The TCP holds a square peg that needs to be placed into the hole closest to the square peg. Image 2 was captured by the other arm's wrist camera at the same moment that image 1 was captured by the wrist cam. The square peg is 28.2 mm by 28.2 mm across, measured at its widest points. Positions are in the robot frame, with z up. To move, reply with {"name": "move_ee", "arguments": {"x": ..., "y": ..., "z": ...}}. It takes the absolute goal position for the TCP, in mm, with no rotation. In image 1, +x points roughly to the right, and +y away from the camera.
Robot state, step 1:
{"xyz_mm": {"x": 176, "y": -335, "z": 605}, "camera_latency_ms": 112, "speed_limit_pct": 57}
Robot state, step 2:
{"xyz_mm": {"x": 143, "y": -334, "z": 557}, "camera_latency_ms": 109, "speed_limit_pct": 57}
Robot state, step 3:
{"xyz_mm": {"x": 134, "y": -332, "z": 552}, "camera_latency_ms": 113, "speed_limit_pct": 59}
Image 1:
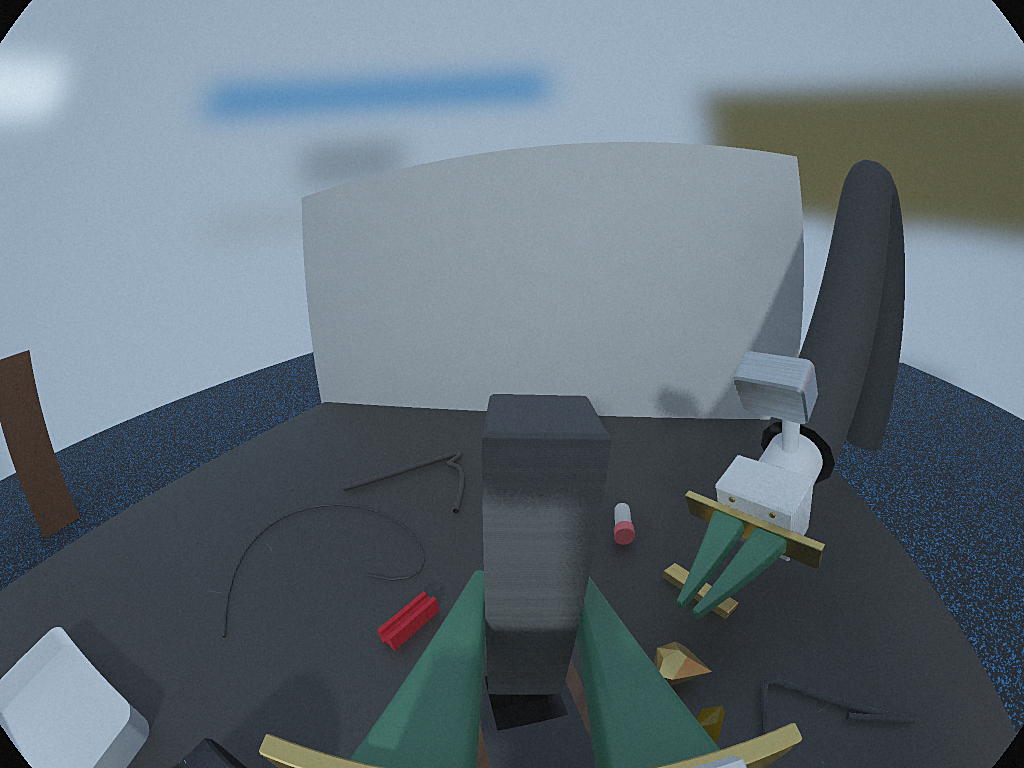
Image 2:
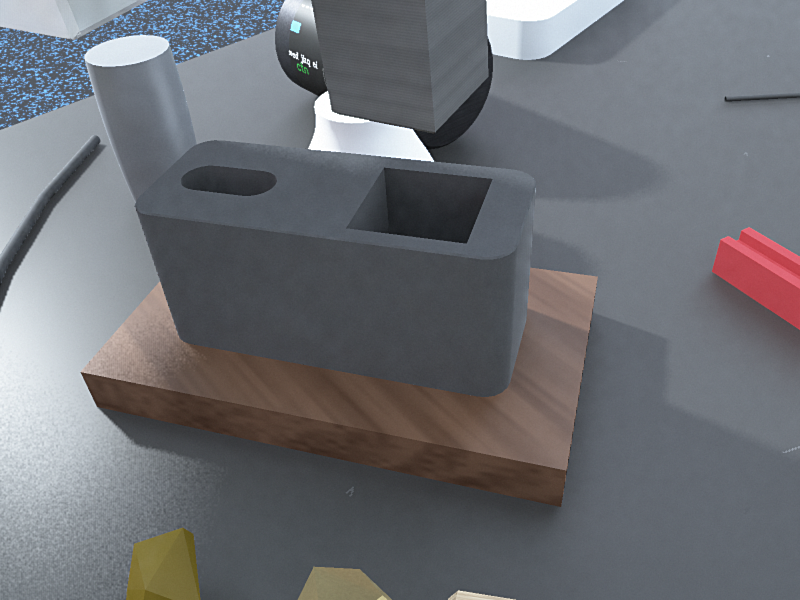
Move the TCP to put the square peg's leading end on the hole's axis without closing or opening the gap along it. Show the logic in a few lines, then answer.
Now at {"x": 134, "y": -332, "z": 552}
Move by {"x": -1, "y": 1, "z": 0}
x: 134 - 1 = 133
y: -332 + 1 = -331
z: 552 + 0 = 552
Answer: {"name": "move_ee", "arguments": {"x": 133, "y": -331, "z": 552}}

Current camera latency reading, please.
113 ms

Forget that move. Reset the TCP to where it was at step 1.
{"name": "move_ee", "arguments": {"x": 176, "y": -335, "z": 605}}
